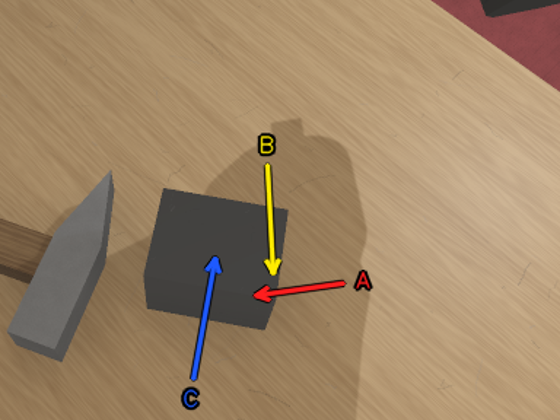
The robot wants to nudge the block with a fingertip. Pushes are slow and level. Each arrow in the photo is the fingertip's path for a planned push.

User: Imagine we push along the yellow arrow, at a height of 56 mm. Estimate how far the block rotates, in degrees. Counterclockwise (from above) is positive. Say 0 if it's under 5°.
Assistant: -44

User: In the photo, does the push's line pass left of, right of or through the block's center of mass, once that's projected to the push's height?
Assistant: Right of it

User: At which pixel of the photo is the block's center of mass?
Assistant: [215, 260]

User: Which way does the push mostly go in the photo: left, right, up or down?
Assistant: down

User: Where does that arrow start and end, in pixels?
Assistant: From [267, 165] to [273, 272]
